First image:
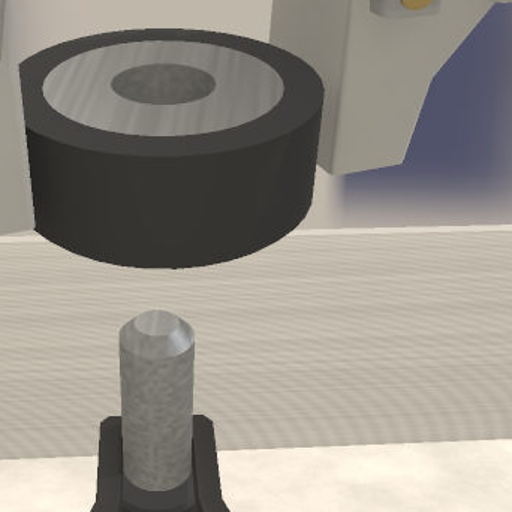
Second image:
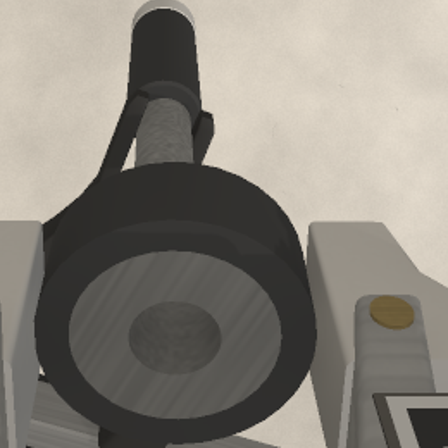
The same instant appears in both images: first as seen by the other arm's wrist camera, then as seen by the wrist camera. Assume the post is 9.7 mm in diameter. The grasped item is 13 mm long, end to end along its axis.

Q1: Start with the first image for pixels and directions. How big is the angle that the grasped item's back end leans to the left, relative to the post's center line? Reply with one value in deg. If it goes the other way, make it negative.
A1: 1

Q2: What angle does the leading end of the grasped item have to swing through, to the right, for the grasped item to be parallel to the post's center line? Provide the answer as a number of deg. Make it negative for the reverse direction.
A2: -1

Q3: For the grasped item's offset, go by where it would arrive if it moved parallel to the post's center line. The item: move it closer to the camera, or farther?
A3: Closer

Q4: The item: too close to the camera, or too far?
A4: Too far

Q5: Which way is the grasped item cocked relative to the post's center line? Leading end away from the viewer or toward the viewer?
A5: Away

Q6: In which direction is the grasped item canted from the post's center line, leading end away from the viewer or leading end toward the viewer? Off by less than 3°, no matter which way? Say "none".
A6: none
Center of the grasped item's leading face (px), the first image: (164, 191)
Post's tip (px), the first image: (156, 322)
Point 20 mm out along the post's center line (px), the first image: (156, 175)
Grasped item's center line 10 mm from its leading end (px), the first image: (163, 107)
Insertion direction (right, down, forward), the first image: [-0.02, 0.79, 0.61]
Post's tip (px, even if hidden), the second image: (164, 201)
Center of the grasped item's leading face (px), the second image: (175, 267)
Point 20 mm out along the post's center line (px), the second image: (164, 288)
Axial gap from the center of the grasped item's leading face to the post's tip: 17.3 mm
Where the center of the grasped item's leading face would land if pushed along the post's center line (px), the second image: (174, 195)
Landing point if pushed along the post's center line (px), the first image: (164, 315)

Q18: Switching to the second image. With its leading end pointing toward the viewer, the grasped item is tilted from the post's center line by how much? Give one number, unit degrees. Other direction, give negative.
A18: 2
